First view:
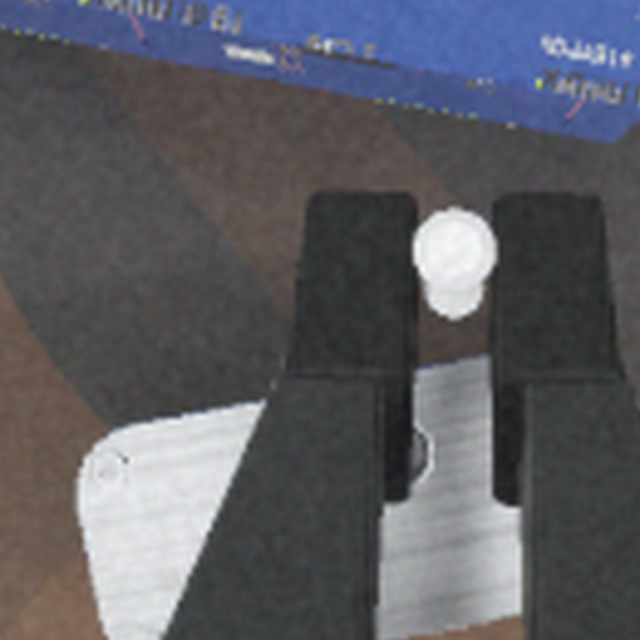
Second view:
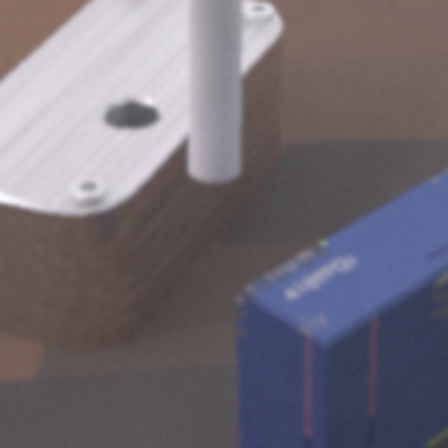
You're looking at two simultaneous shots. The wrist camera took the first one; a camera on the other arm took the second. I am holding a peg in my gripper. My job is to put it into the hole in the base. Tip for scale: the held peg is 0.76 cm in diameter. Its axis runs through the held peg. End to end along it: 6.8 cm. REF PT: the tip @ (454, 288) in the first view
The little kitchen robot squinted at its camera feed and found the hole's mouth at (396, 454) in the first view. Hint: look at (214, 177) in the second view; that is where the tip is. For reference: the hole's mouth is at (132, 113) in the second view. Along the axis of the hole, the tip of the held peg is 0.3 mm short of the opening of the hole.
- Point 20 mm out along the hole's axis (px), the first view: (402, 459)
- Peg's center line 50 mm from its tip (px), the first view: (454, 262)
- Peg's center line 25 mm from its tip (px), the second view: (216, 23)
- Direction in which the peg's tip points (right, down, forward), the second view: [-0.03, 0.88, 0.48]
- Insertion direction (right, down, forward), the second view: [0.01, 0.85, 0.53]
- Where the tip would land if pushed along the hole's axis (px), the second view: (214, 178)
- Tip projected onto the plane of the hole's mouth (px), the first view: (453, 288)
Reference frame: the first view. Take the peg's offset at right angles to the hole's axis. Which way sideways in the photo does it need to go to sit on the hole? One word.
left
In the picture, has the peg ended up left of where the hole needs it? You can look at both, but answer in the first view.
No
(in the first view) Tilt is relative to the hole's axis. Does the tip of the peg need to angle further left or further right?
Further left
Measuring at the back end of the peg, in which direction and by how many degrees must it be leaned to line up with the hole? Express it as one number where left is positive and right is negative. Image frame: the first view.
-4°
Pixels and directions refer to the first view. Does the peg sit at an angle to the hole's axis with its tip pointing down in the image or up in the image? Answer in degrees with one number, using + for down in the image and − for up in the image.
-1
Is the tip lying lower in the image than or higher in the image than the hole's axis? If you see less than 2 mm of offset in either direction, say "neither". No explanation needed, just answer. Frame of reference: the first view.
Higher
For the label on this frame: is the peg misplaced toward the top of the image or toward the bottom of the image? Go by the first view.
Top
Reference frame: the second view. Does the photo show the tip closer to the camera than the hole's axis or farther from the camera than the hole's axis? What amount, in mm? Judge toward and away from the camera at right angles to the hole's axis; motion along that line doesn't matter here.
Closer, 19.9 mm
